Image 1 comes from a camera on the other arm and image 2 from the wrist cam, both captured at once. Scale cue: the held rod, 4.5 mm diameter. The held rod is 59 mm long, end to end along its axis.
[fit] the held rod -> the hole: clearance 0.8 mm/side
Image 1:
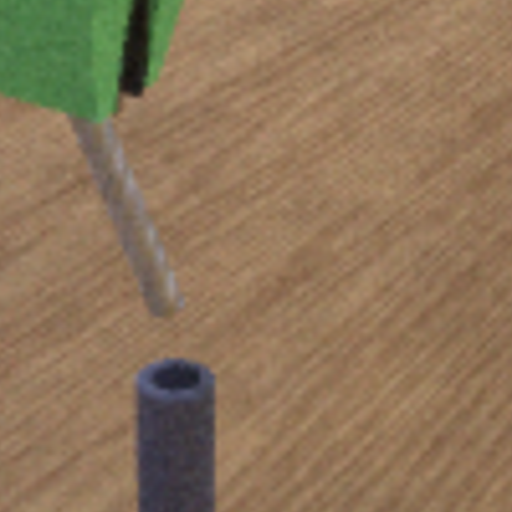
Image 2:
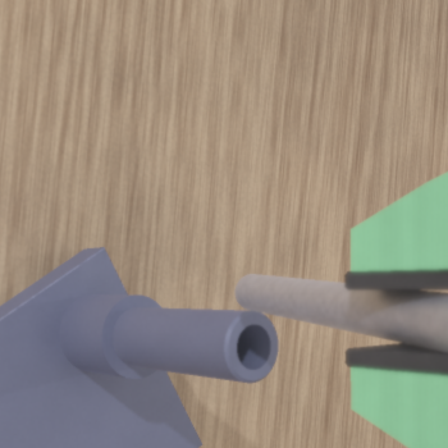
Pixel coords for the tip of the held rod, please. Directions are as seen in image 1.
(168, 308)
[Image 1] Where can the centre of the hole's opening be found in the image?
(175, 377)
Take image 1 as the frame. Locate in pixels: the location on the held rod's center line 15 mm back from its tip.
(123, 200)
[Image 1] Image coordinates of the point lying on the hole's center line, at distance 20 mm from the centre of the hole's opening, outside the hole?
(173, 226)
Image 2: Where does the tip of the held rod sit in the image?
(252, 292)
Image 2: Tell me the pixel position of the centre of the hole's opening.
(254, 347)
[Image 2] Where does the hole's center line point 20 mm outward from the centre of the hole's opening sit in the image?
(381, 358)
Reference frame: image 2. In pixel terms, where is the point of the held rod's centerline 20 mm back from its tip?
(330, 304)
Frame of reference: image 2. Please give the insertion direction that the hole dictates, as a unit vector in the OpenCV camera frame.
[-0.50, -0.02, 0.87]
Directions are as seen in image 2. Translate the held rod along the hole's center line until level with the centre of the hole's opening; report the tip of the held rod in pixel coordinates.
(227, 292)
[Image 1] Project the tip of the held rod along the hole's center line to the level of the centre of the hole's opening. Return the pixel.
(168, 341)
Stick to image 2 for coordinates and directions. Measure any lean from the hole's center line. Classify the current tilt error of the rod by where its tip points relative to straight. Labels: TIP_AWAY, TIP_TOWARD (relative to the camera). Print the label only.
TIP_AWAY
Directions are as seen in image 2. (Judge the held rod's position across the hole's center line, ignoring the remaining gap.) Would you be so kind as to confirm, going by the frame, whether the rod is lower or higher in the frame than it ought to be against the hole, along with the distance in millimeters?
Higher, 7.1 mm
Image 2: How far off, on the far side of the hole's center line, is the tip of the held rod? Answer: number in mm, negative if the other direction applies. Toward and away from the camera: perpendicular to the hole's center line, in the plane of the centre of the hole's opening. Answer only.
-5.1
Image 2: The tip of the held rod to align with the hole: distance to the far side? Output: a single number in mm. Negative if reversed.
5.1
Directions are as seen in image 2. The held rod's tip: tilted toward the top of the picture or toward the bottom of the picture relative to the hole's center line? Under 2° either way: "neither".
Up
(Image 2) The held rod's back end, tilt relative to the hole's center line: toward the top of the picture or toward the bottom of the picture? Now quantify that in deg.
Down, 5°
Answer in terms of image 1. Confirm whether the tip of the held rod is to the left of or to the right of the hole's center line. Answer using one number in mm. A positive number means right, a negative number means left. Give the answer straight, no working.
-0.8
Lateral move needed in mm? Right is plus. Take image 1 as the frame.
0.8 mm
